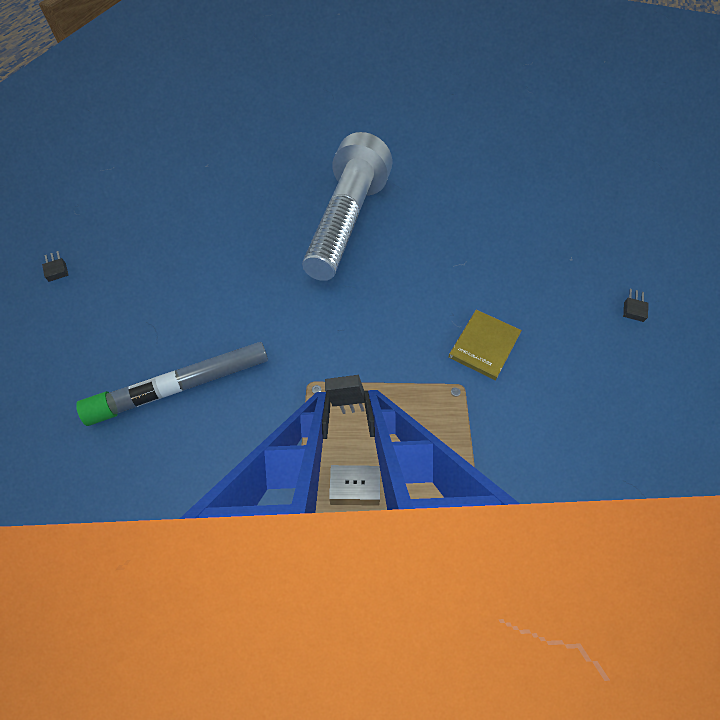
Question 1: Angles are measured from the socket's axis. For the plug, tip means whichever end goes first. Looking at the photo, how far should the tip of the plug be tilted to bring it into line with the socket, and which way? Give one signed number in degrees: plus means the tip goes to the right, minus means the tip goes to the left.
-11°
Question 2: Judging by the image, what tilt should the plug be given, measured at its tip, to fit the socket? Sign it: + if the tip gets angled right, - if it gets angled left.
-11°
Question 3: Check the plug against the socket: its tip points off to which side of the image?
Right
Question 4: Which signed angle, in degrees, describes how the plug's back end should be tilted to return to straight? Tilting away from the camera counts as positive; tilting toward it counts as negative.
-3°
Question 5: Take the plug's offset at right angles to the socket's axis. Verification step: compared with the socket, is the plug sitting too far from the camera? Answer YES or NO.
YES
